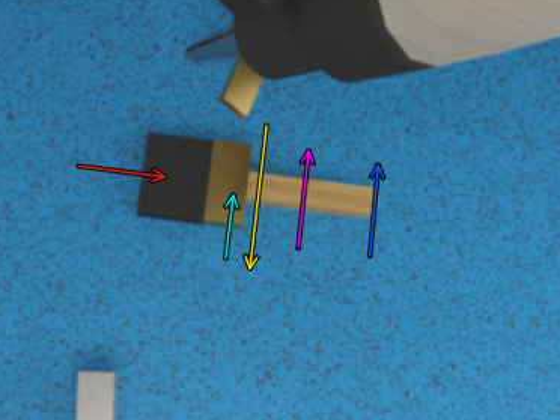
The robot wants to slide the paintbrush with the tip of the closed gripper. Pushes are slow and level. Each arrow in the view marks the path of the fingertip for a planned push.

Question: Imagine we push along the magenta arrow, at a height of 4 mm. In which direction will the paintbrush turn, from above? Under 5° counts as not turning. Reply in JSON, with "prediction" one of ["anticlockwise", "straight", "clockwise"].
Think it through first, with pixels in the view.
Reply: The push goes from (298, 248) to (308, 151).
In the view, it goes mostly up.
The center of mass is at (234, 186).
The push's line passes right of the center of mass.
Pushing up, right of the center of mass, turns it counterclockwise.
Answer: {"prediction": "anticlockwise"}
